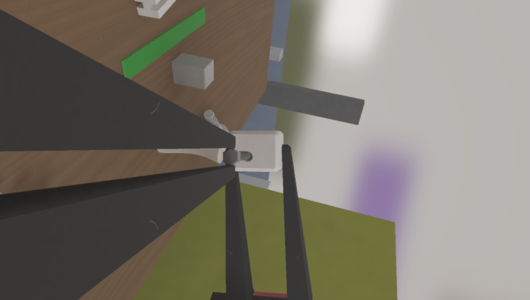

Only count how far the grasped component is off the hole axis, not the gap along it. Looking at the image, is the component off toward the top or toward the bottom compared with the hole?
It's off toward the top of the image.

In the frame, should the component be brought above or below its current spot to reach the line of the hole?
Below

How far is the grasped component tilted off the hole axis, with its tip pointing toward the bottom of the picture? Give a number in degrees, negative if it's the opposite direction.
2

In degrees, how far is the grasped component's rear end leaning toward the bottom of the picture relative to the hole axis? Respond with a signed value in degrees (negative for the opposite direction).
-2

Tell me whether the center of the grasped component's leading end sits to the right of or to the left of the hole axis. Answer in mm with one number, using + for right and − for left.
4.7

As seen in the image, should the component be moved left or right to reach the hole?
Left
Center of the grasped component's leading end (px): (246, 155)
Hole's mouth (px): (247, 156)
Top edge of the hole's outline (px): (247, 151)
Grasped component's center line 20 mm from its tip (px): (233, 156)
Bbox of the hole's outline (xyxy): [242, 151, 252, 161]
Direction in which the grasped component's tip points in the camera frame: [0.20, -0.01, 0.98]
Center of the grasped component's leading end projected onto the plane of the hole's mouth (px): (256, 152)
